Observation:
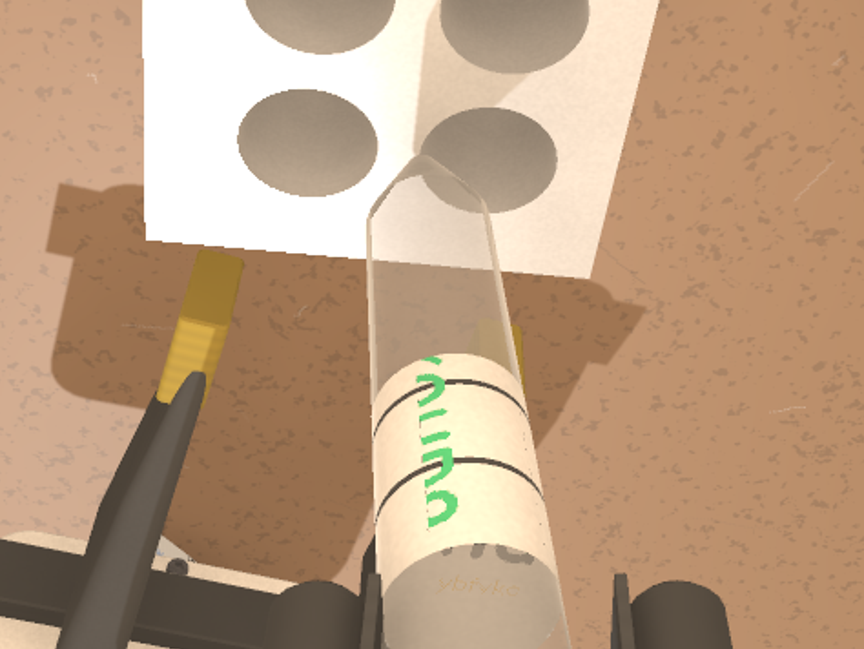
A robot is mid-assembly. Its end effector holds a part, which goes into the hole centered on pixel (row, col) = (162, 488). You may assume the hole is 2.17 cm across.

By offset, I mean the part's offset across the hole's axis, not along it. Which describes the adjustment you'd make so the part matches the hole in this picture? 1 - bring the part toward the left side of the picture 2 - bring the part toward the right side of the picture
2

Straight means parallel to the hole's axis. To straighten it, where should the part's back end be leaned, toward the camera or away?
It should be leaned away from the camera.

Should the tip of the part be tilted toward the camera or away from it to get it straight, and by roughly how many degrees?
Toward the camera, 8°

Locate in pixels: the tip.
[421, 167]

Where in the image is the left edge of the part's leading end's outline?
[407, 167]

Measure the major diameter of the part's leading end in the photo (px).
29

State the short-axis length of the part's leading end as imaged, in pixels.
25

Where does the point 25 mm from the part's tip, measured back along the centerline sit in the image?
[432, 265]

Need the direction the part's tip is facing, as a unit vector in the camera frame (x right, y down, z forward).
[-0.11, -0.42, 0.90]

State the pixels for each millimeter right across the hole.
6.4

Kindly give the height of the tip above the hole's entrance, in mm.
1.6

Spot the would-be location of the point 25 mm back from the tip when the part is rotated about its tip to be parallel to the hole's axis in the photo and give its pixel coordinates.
[415, 286]

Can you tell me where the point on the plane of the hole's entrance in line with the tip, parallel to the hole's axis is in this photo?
[422, 160]

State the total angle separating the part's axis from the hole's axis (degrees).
10
